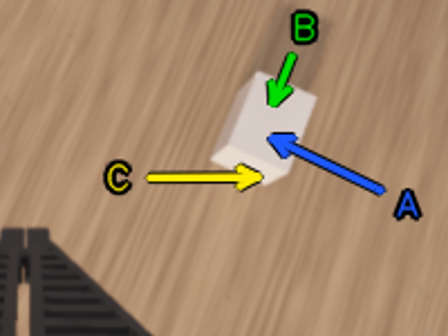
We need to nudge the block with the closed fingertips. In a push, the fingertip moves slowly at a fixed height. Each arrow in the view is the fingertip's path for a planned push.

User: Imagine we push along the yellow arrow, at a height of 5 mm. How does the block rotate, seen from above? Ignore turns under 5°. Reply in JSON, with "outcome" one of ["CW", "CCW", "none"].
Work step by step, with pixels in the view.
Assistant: The push goes from (150, 177) to (257, 177).
In the view, it goes mostly right.
The center of mass is at (261, 129). Projected to the push's height, it's at (255, 134).
The push's line passes below the center of mass.
Pushing right, below the center of mass, turns it counterclockwise.
Answer: {"outcome": "CCW"}
